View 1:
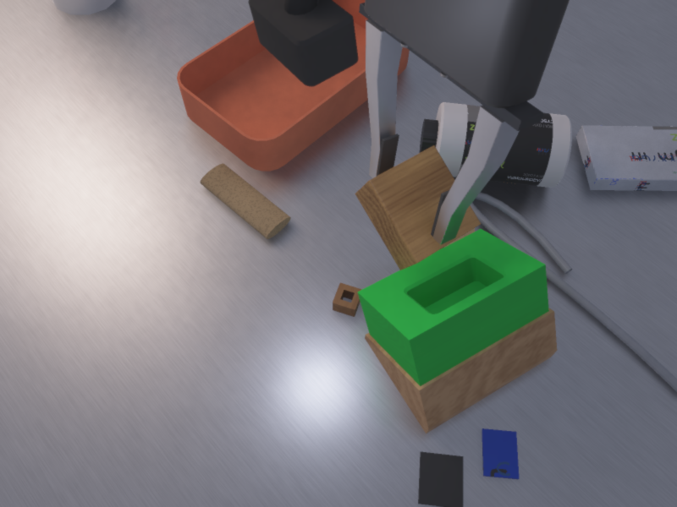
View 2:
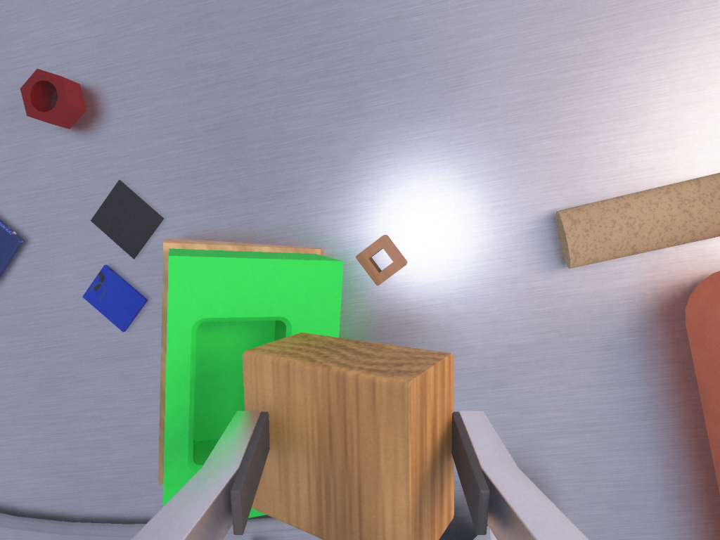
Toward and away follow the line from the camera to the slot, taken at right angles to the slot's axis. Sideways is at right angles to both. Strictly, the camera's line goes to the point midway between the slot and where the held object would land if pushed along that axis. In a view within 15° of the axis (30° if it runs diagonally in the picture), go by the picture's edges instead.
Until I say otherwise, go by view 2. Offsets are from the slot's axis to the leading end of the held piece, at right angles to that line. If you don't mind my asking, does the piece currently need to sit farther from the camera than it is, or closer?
closer
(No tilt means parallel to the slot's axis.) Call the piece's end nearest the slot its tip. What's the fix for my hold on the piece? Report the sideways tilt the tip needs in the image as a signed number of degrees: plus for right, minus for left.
33°
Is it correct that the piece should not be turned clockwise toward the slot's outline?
No
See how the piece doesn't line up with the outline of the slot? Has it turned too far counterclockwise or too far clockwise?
counterclockwise
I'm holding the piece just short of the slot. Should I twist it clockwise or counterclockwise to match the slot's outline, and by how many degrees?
Clockwise, 4 degrees.
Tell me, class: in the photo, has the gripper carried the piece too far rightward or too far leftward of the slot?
It has carried it too far rightward.
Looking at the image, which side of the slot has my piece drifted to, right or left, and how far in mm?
Right, 8.9 mm
